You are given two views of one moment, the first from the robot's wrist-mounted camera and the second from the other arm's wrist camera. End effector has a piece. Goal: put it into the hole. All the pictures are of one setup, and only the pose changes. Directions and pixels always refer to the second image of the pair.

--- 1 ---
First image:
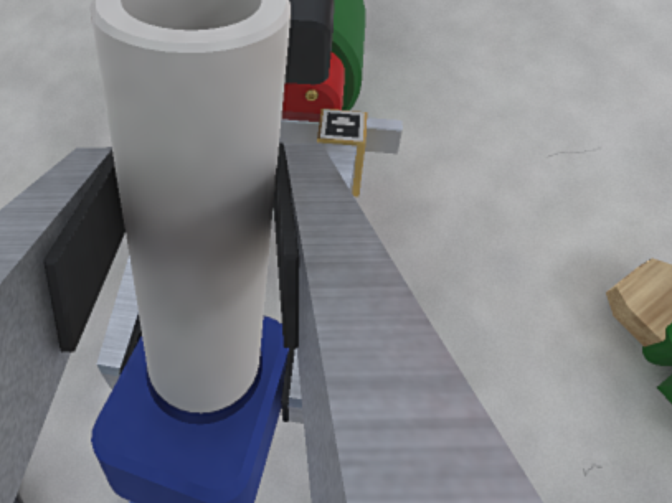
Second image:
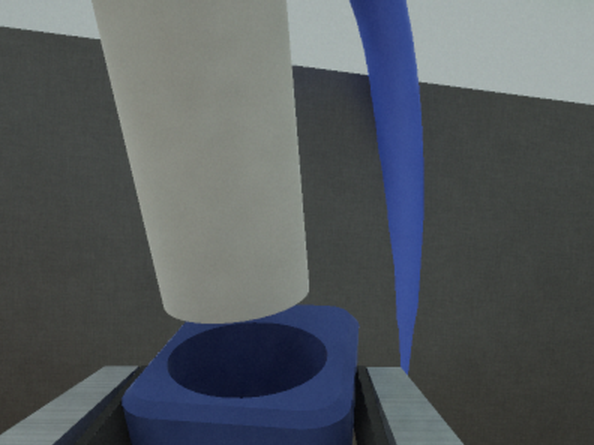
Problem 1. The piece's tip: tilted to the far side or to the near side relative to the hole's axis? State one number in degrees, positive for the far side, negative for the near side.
-0.7

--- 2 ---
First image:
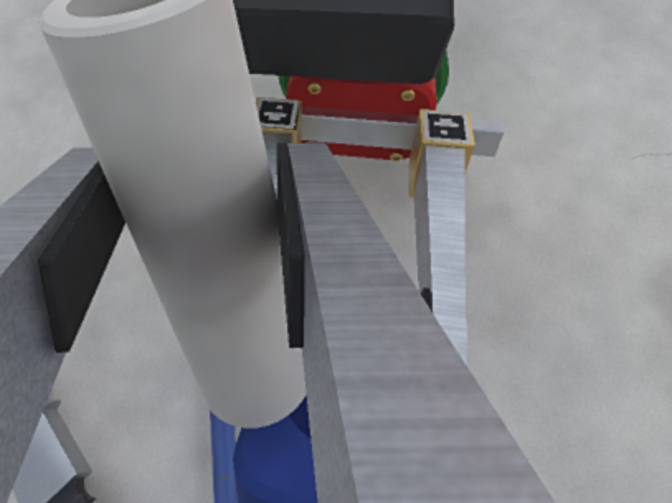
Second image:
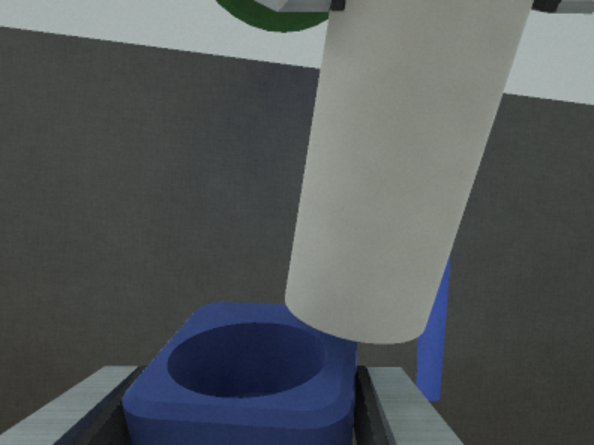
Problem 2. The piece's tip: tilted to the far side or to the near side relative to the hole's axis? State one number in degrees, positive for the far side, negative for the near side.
2.3

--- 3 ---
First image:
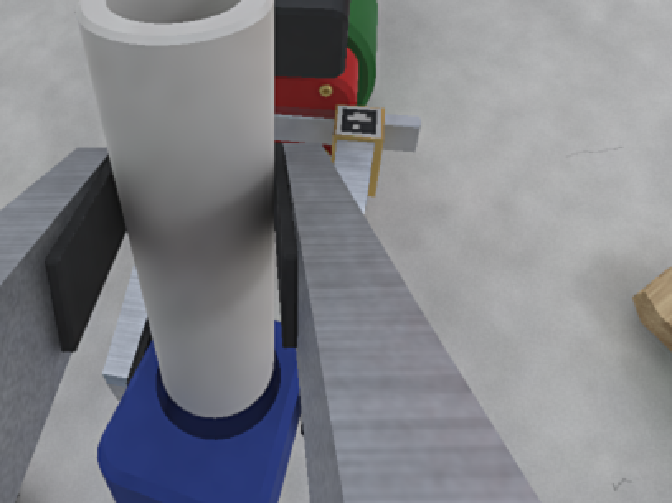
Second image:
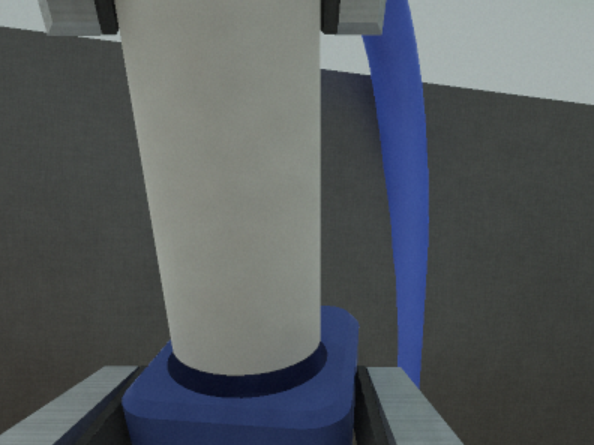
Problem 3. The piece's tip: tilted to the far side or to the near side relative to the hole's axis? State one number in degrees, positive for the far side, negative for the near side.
0.0

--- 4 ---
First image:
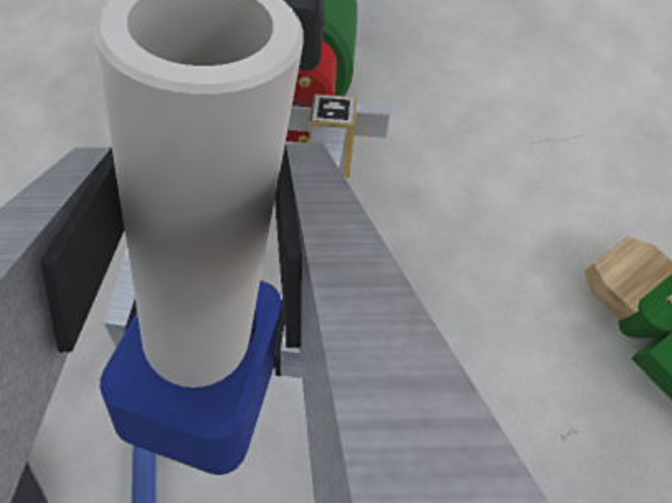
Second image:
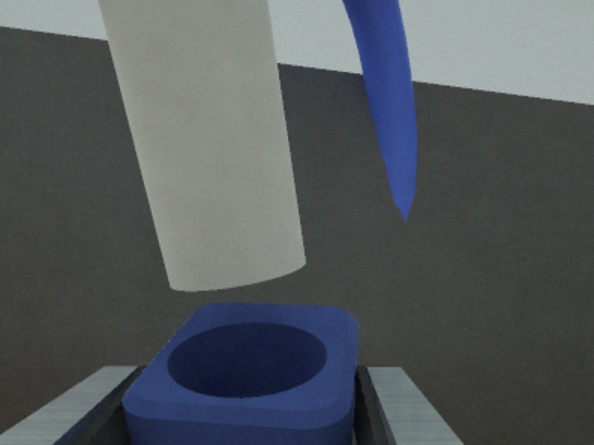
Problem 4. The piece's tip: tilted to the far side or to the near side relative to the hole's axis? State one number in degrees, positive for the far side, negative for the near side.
-8.0

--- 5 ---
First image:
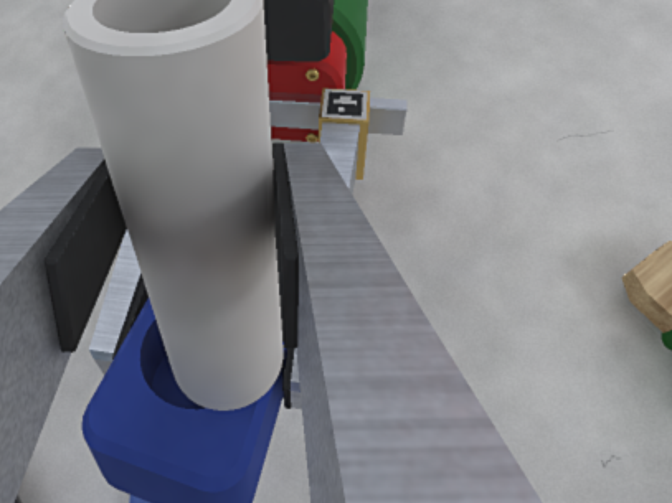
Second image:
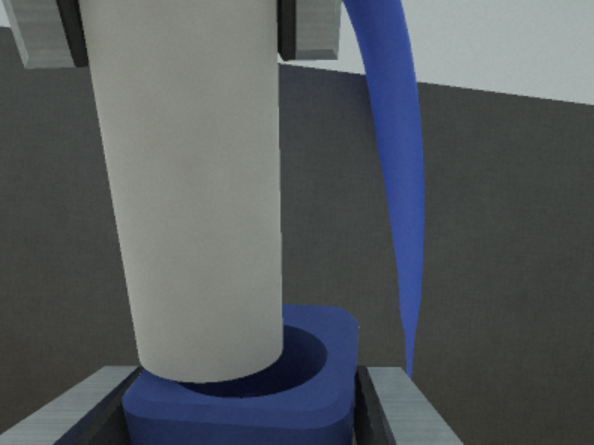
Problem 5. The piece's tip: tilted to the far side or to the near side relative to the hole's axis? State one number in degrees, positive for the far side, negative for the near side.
-1.8

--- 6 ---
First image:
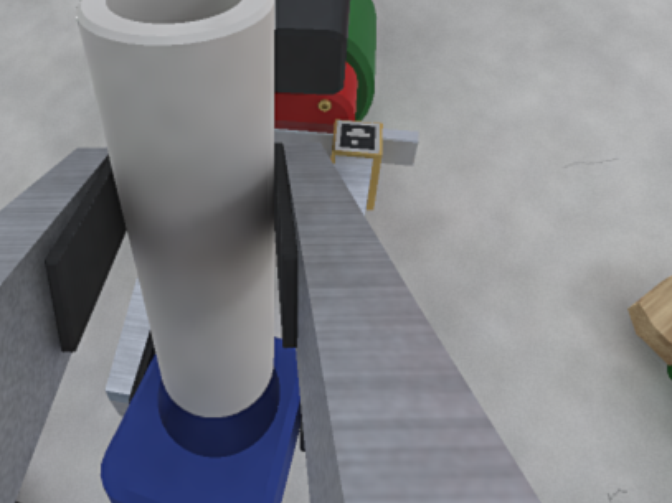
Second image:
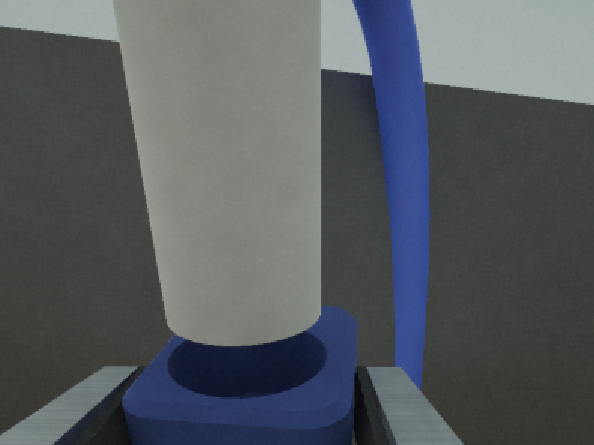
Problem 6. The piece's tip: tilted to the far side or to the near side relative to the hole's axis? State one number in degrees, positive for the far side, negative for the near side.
0.0
